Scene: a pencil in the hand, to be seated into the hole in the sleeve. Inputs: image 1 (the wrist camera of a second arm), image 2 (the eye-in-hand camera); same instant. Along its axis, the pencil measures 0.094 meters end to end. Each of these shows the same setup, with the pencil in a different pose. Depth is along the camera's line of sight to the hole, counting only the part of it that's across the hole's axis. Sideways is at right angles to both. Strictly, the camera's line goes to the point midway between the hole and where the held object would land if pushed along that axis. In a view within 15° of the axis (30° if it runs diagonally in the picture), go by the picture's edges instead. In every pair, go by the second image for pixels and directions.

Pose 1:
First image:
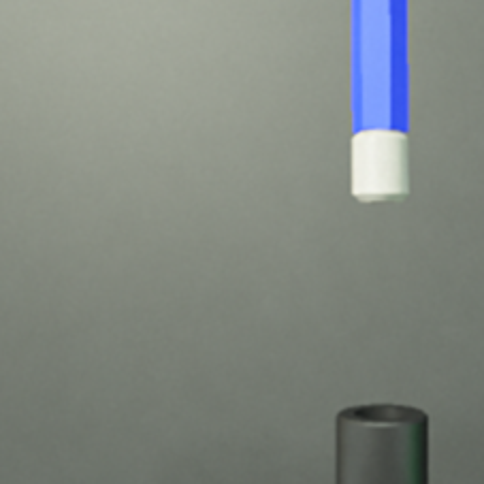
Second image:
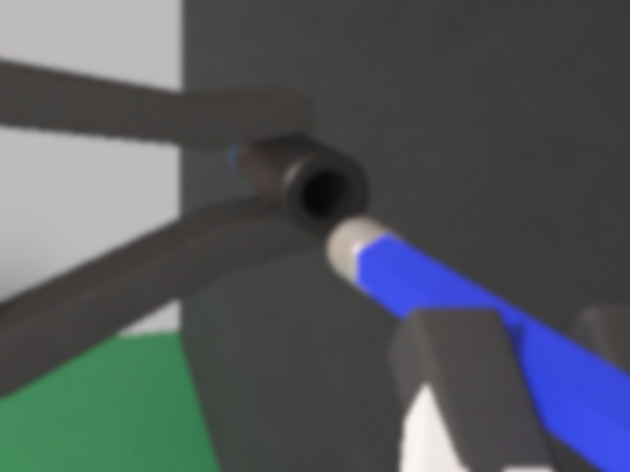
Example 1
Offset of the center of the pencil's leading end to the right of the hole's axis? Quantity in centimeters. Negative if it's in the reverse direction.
-0.50
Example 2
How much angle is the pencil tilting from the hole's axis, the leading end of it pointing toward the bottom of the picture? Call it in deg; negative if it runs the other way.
1

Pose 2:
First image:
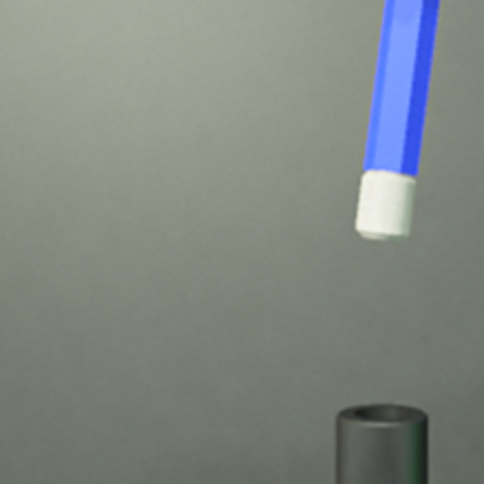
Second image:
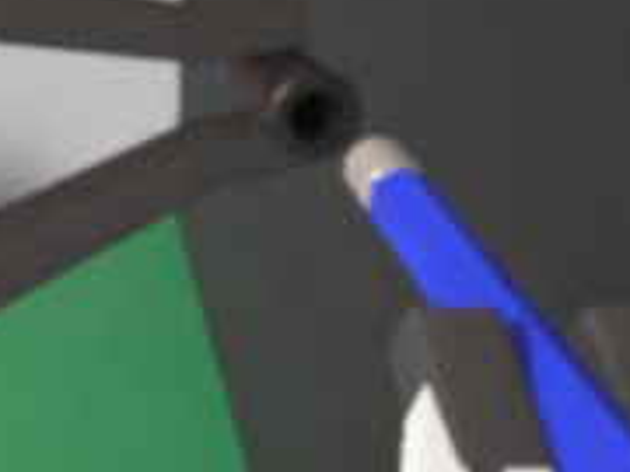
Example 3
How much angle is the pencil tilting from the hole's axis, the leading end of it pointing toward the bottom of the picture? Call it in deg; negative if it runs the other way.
-7

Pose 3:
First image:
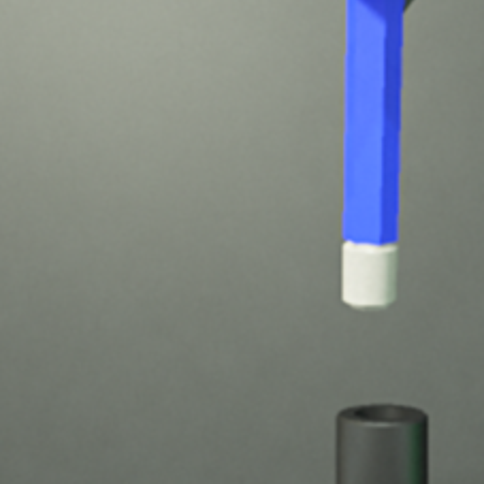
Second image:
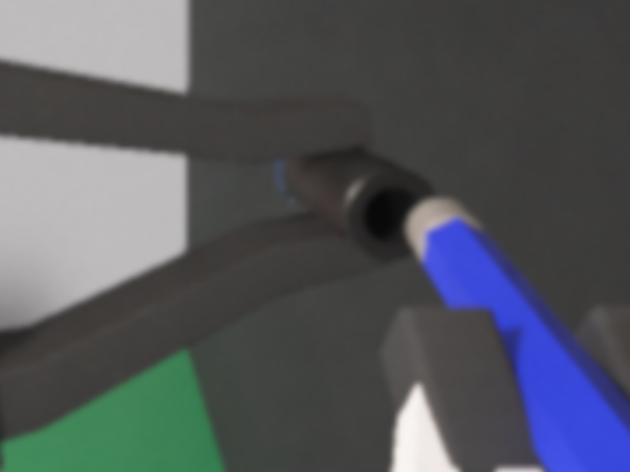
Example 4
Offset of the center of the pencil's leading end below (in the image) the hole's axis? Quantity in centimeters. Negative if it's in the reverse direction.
-0.18
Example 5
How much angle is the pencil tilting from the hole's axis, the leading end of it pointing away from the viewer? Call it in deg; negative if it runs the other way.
8

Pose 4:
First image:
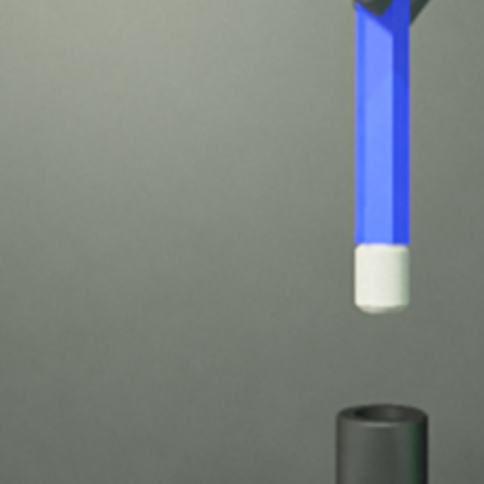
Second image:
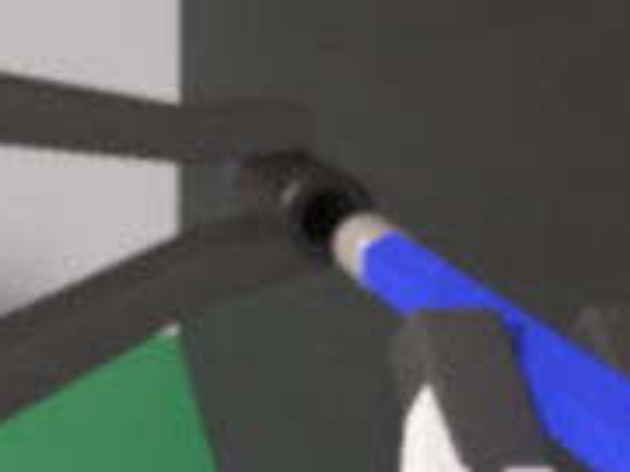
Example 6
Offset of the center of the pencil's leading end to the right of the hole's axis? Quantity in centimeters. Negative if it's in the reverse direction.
0.00
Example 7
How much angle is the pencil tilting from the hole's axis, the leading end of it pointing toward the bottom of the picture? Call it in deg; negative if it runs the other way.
0
